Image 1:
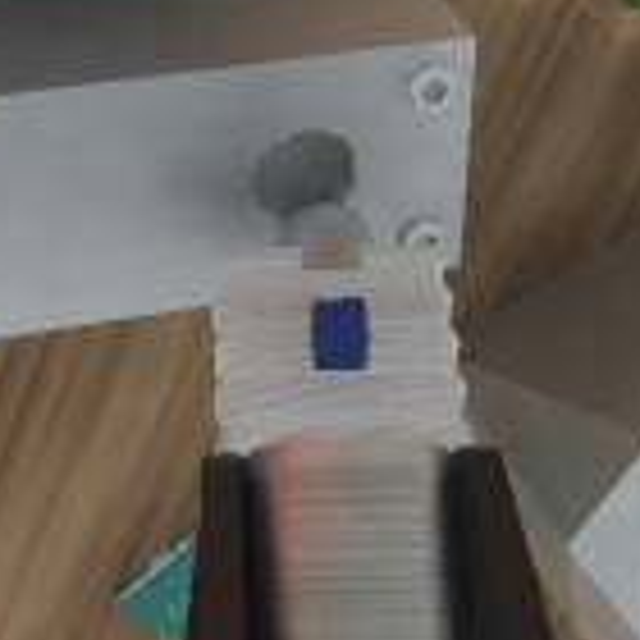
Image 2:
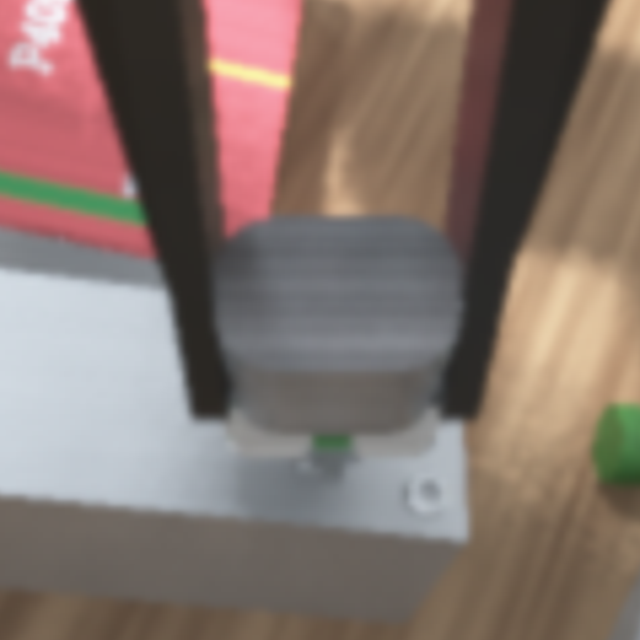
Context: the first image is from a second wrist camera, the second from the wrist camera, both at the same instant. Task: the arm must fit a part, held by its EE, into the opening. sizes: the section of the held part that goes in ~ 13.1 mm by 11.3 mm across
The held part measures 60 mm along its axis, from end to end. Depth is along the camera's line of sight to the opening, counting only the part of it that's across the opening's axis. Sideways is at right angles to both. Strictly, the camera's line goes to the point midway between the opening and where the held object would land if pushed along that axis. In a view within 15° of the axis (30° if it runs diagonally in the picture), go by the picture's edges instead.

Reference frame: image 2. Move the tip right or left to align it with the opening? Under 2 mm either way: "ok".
left
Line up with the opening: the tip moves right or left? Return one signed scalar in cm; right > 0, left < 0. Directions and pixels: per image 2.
-0.26
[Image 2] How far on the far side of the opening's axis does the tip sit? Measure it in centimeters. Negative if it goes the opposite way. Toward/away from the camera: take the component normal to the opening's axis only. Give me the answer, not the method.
-0.38
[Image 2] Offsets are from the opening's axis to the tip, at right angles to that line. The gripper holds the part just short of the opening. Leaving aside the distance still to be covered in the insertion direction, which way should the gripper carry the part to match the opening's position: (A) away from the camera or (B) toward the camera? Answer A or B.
A
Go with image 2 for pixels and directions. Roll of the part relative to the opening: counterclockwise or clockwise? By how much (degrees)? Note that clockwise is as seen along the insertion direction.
2° counterclockwise
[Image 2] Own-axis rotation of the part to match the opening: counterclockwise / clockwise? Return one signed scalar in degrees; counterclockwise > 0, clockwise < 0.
-2
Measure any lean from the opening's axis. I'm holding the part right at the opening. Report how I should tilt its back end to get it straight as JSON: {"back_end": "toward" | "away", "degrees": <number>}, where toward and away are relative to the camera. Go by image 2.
{"back_end": "away", "degrees": 21}
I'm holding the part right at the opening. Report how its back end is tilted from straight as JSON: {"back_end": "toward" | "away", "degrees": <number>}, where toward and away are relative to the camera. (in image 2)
{"back_end": "toward", "degrees": 21}
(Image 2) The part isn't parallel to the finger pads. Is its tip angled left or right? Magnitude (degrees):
0°
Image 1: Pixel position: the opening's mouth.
(305, 180)
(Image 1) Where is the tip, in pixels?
(325, 233)
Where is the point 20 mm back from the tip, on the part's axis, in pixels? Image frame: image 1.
(337, 380)
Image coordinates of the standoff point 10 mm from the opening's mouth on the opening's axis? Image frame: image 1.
(329, 226)
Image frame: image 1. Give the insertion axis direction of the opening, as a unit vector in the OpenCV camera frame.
[-0.23, -0.46, 0.86]
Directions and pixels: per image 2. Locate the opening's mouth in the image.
(314, 414)
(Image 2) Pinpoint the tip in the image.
(330, 428)
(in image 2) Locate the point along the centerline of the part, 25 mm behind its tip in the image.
(332, 383)
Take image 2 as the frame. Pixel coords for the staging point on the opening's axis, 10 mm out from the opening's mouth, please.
(331, 376)
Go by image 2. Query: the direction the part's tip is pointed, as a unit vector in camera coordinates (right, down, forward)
[0.00, 0.21, 0.98]
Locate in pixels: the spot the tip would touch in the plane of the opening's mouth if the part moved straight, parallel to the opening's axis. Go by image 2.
(322, 445)
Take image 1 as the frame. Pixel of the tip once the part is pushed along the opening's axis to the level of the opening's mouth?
(313, 211)
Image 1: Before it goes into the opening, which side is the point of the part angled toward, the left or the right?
It's angled toward the right.
